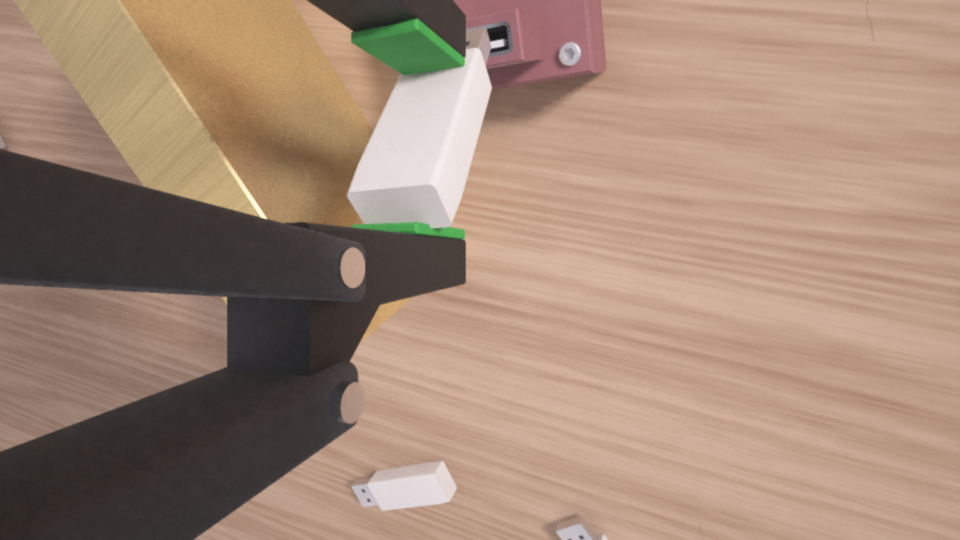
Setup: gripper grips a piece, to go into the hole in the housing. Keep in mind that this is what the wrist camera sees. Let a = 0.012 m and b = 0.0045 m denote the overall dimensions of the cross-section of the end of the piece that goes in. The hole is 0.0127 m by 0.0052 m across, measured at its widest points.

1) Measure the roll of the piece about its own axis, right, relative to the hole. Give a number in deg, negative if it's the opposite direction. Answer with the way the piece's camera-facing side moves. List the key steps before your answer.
Across its tip, its midline runs from [434, 47] to [489, 36]
Matched to the hole, that would run from [434, 47] to [488, 36]
So it's rolled about 1° right
=> +1
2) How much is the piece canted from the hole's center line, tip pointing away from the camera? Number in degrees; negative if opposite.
+9
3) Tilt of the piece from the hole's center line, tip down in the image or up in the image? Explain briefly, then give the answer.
Tip at [461, 42]
30 mm back along its center line: [428, 132]
If it were straight, that would be at [390, 41]
The difference has a component of 91.7 px down in the image
At about 6.33 px/mm, that's 91.7 / 6.33 = 14.5 mm
Its rear end leans asin(14.5 / 30) = 29° that way, so its tip points up in the image
=> up
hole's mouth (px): [481, 42]
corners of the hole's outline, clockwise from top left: [454, 35], [506, 24], [509, 49], [458, 59]
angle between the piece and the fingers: 51°
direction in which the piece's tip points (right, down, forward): [0.17, -0.77, 0.61]
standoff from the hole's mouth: 12.1 mm
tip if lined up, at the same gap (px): [461, 42]
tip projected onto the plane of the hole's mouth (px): [481, 42]
